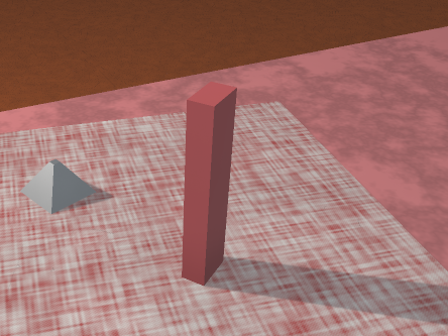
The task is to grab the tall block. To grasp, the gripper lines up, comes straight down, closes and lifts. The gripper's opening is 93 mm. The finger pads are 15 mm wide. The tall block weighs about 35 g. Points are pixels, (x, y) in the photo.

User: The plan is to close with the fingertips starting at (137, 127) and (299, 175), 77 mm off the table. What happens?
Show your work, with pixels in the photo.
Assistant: Way in: clear.
The fingers overlap it by 34 mm from their tips.
Width at the pads: 13 mm
Once gripped, the pads press on it head-on.
Weight: about 35 g
Center of mass: (207, 190), 7 mm horizontally from the middle of where it's gripped
The pads can hold that.
Answer: It's held firmly, and lifts cleanly.
